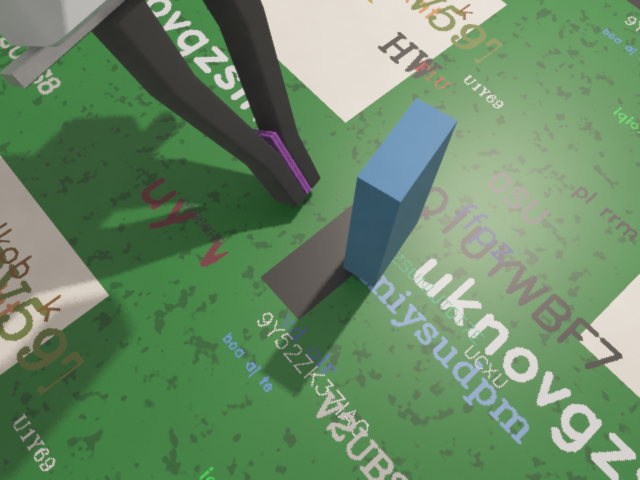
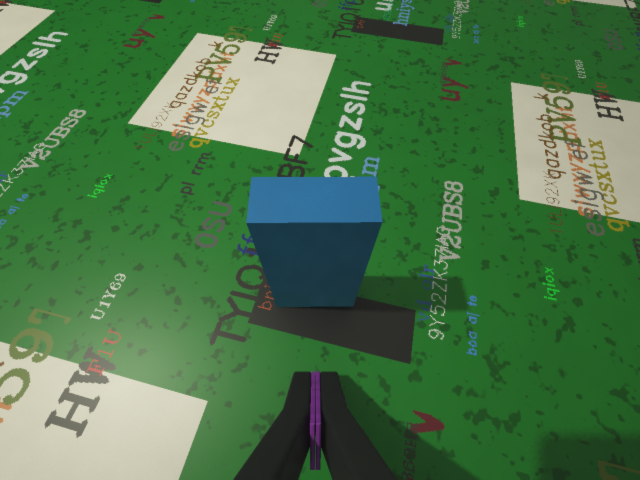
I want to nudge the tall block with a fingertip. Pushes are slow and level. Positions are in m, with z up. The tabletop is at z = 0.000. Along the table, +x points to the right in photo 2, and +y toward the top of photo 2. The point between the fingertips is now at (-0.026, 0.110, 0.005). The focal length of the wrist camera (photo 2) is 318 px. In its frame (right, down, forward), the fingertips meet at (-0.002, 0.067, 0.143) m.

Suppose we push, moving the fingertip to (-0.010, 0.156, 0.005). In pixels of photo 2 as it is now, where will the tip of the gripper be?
(347, 291)

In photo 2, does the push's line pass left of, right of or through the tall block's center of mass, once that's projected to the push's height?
Right of it

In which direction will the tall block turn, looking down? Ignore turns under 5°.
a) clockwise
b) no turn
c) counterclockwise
c

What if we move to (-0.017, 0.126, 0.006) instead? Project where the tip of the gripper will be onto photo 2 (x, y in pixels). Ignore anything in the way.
(336, 350)

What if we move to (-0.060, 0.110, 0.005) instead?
(240, 389)

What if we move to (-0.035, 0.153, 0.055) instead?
(293, 254)
